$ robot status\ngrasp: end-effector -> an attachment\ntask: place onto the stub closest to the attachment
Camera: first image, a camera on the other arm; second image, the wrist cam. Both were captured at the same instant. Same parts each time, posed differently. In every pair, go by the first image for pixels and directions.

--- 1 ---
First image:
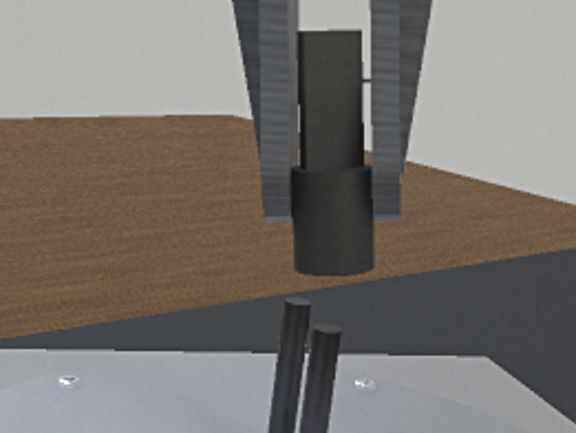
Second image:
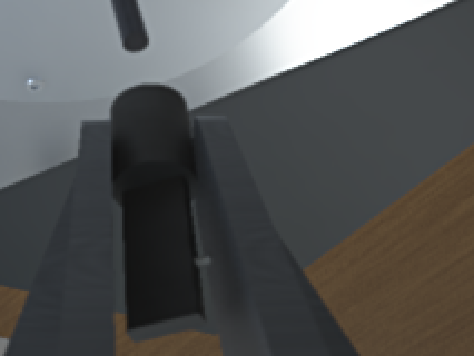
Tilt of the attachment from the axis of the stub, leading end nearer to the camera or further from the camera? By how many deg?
Nearer, 2 degrees
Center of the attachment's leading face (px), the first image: (334, 268)
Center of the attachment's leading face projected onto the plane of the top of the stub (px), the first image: (325, 336)

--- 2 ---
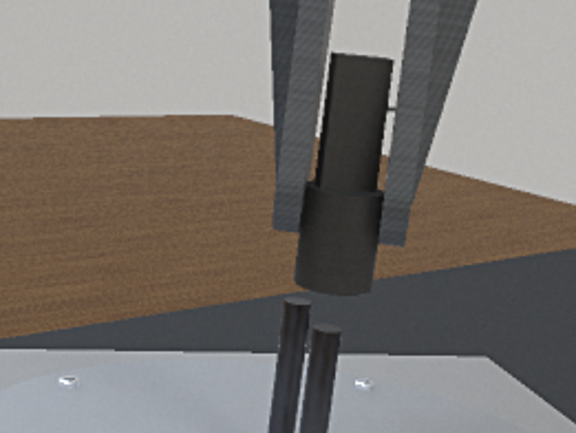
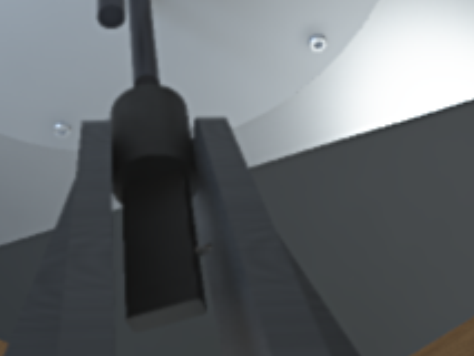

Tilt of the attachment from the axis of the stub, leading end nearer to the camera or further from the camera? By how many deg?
0 degrees
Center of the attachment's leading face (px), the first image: (332, 285)
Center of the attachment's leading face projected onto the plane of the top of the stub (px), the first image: (326, 328)

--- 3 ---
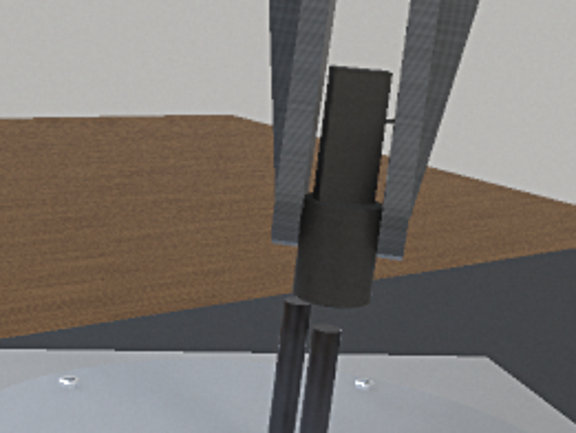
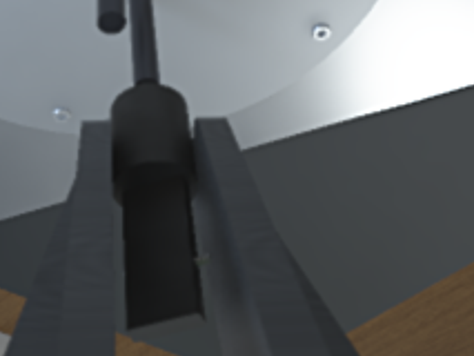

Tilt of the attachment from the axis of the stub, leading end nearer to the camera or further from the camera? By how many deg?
0 degrees
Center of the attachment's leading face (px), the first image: (331, 297)
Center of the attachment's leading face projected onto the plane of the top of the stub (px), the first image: (327, 328)
